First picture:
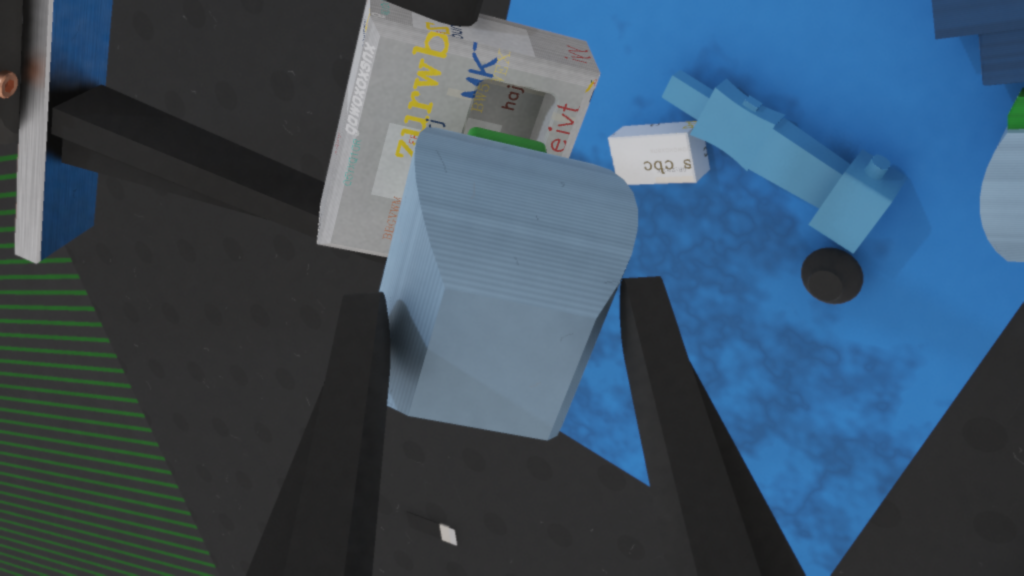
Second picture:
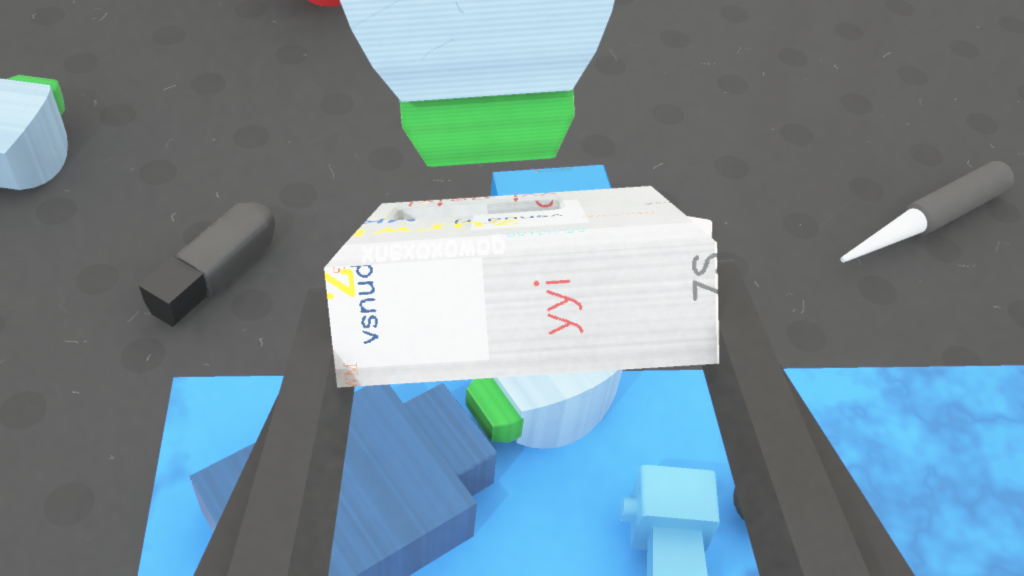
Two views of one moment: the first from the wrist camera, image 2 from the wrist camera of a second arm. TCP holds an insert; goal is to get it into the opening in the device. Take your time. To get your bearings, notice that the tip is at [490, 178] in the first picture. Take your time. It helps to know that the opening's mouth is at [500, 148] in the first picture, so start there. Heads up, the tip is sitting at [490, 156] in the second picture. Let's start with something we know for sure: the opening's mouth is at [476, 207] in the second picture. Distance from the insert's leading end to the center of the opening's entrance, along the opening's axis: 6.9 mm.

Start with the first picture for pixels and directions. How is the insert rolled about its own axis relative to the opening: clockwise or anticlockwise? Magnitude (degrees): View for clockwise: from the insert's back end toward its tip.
anticlockwise, 2°
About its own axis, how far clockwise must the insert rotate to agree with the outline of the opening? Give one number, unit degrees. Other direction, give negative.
2
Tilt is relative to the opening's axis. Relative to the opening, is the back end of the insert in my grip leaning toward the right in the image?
No
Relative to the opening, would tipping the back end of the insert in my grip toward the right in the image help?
Yes
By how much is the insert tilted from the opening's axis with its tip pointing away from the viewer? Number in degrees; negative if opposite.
2
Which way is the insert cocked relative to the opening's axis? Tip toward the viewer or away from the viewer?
away
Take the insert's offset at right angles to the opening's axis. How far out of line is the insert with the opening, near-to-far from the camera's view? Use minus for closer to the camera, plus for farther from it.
+1.4 mm
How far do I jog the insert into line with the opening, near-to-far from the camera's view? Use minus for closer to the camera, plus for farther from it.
-1.4 mm
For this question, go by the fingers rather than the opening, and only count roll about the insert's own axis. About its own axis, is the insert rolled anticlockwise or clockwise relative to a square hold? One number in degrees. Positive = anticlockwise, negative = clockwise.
-18
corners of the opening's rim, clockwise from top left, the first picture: [481, 78], [559, 97], [518, 212], [444, 196]
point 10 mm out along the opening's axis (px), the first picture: [506, 177]
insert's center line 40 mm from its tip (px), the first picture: [497, 324]
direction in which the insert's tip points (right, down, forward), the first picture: [-0.04, -0.57, 0.82]
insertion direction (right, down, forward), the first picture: [-0.11, -0.58, 0.80]
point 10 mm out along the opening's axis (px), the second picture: [471, 133]
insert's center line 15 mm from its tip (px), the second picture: [482, 40]
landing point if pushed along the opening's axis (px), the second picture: [494, 207]
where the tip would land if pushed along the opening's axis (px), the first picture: [486, 158]
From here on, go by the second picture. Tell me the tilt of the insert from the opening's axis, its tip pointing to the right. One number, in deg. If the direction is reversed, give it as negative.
0
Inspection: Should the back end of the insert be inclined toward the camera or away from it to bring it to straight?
The back end should be inclined 4° away from the camera.
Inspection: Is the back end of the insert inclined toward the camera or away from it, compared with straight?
The back end is inclined 4° toward the camera.
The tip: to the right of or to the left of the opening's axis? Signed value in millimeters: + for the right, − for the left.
2.4
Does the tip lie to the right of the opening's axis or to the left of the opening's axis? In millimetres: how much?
right, 2.4 mm
